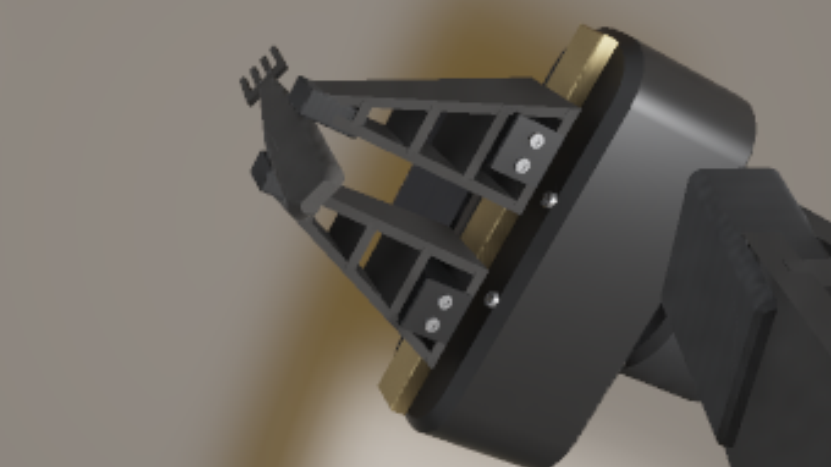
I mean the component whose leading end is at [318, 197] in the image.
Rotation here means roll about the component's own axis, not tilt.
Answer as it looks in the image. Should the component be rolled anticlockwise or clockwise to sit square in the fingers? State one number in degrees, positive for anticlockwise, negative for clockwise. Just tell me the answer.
18

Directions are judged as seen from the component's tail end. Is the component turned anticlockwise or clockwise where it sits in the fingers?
Anticlockwise

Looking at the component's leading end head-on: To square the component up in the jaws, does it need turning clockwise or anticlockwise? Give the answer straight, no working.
Anticlockwise

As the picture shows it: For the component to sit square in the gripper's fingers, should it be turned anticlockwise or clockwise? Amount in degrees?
18° anticlockwise
